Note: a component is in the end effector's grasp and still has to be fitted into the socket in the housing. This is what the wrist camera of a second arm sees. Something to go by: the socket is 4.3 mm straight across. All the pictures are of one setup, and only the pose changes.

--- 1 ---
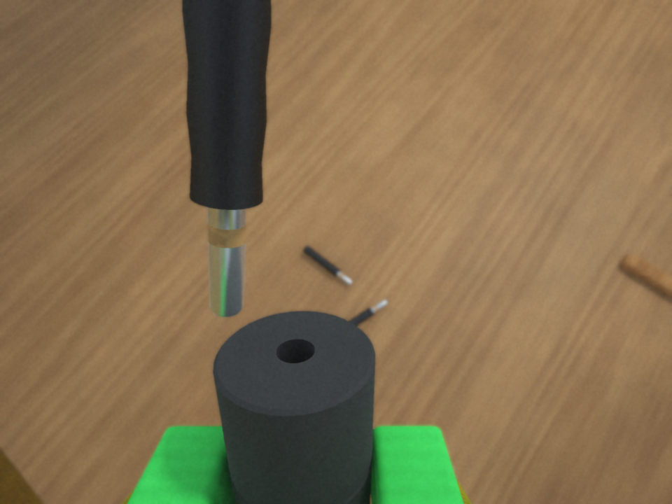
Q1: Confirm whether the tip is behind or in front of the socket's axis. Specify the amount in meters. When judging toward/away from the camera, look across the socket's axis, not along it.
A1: Behind, 0.0047 m
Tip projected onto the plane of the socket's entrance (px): [230, 335]
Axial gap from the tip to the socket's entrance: 0.0036 m

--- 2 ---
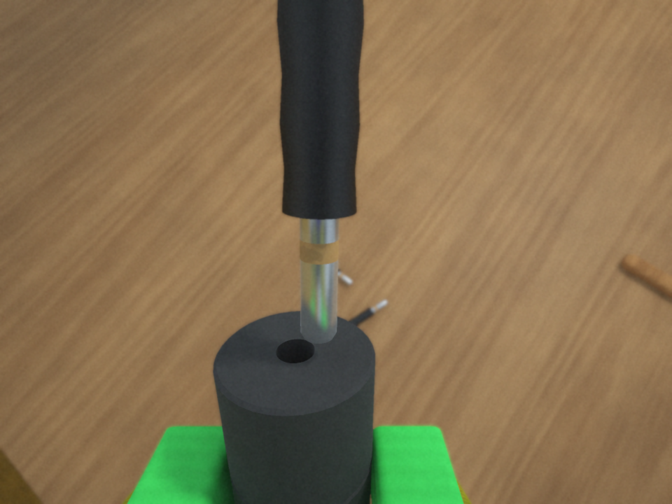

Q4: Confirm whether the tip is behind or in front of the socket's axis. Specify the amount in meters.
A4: In front, 0.0015 m
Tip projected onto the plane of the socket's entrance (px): [319, 357]
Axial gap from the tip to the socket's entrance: 0.0028 m

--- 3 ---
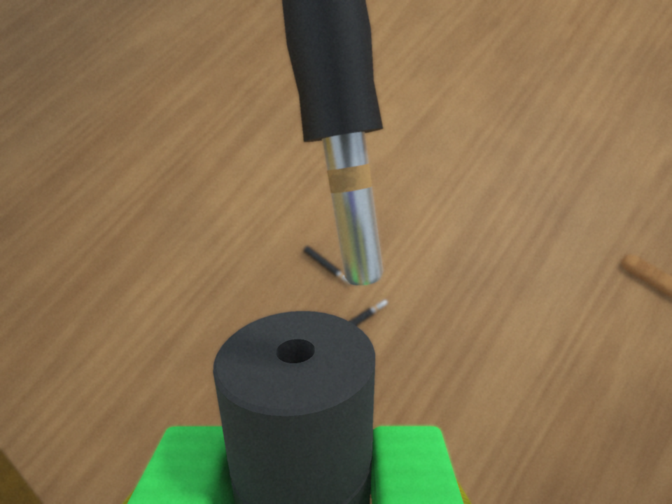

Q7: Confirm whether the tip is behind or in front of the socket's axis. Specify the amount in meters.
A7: In front, 0.0024 m
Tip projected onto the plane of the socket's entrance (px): [362, 362]
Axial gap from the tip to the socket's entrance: 0.0097 m

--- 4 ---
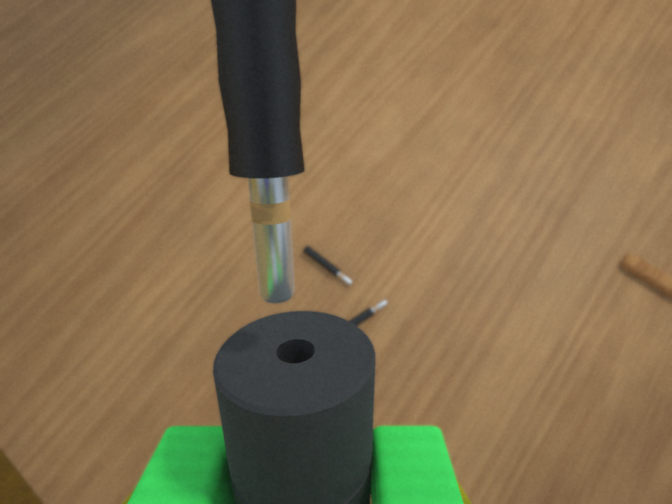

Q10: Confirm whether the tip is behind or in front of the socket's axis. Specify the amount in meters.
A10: Behind, 0.0014 m
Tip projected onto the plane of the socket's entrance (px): [281, 344]
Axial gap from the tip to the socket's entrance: 0.0062 m

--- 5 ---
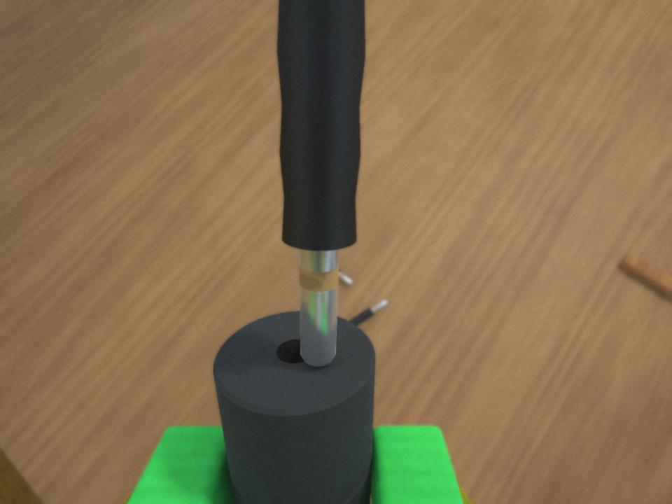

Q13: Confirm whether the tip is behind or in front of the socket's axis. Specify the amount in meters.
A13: In front, 0.0020 m
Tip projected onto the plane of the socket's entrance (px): [318, 360]
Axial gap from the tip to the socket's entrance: 0.0005 m

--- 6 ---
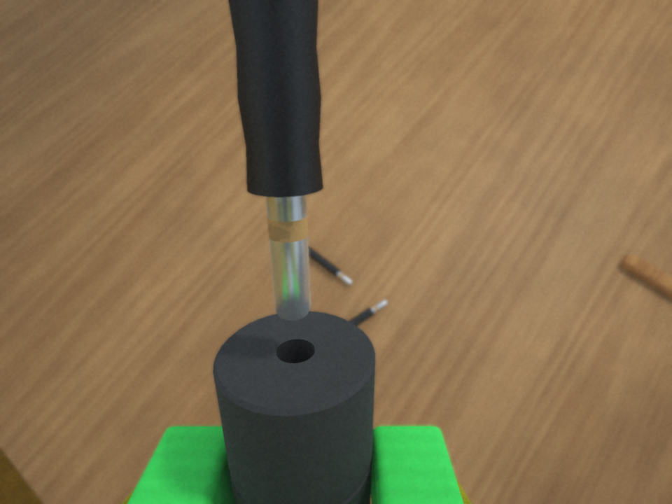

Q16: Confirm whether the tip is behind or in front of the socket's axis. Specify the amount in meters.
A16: 0.0000 m
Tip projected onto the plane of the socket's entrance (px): [295, 350]
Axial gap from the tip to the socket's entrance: 0.0049 m

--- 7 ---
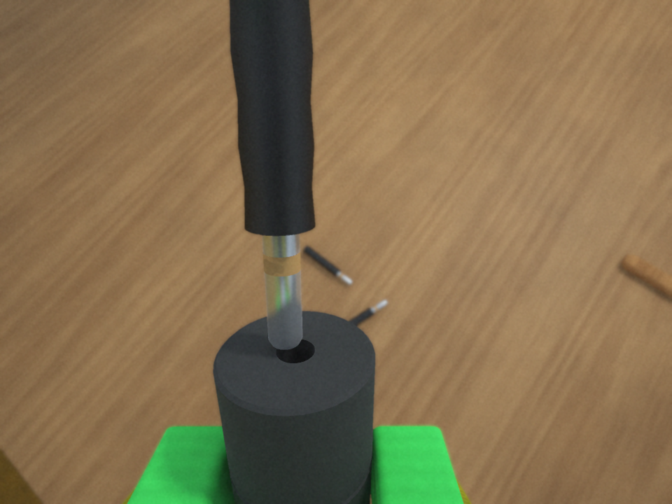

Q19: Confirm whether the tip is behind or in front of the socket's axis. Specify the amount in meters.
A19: Behind, 0.0006 m
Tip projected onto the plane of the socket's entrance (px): [286, 348]
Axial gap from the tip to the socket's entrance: 0.0009 m

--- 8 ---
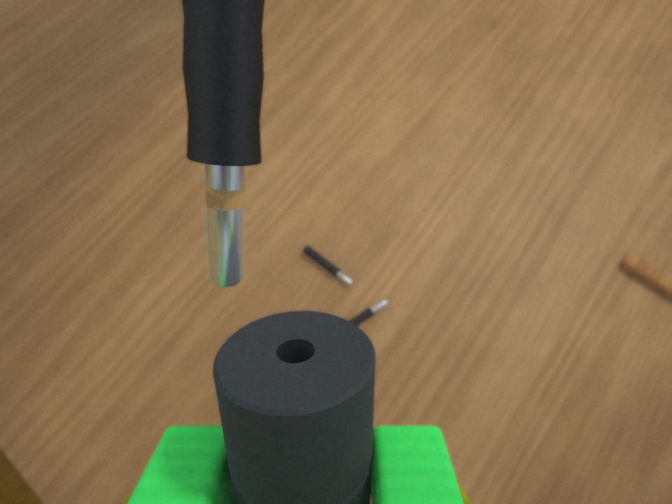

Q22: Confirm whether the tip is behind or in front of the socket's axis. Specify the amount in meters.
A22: Behind, 0.0049 m
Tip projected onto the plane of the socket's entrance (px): [233, 334]
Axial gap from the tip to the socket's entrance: 0.0072 m
